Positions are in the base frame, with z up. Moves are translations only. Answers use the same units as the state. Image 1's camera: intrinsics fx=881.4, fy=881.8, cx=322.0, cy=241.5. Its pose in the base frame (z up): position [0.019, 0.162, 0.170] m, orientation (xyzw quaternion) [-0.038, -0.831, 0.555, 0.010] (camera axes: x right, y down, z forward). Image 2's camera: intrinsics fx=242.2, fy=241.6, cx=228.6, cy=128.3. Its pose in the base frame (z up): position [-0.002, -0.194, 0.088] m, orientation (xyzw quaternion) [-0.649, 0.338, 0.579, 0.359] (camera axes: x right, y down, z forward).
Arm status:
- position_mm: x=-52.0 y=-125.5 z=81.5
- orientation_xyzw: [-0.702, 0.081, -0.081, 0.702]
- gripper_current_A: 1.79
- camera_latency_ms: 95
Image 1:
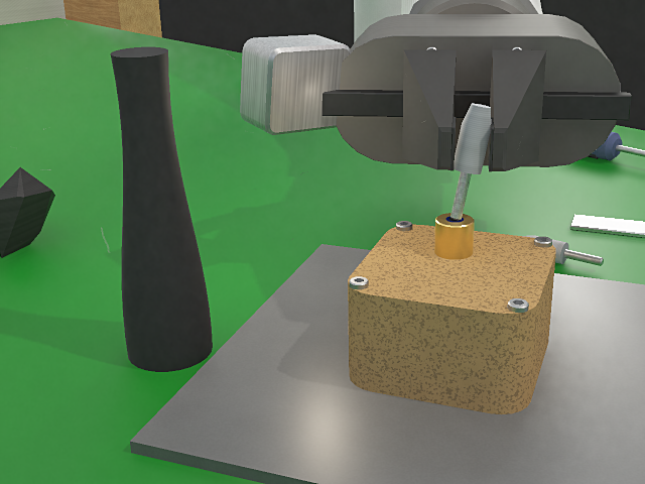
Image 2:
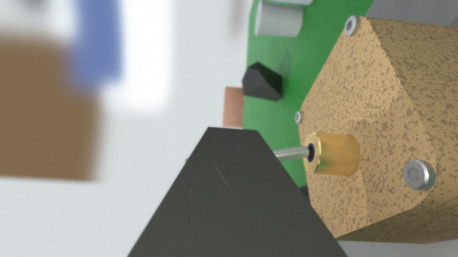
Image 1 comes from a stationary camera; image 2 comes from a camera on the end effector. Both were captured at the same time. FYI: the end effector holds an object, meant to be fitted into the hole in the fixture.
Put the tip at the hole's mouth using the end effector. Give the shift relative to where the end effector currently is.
x=0.1 y=-0.9 z=-0.5
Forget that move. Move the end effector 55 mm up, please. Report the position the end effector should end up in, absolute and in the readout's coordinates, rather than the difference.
x=-52.0 y=-125.5 z=136.5
